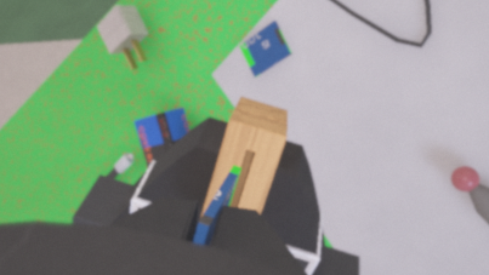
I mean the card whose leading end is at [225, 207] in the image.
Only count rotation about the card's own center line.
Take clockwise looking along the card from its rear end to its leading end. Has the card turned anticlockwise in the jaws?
no
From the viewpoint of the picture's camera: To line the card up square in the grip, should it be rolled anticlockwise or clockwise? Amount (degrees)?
10° anticlockwise
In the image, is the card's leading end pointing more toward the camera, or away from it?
away
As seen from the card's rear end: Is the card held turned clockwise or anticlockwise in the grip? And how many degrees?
10° clockwise
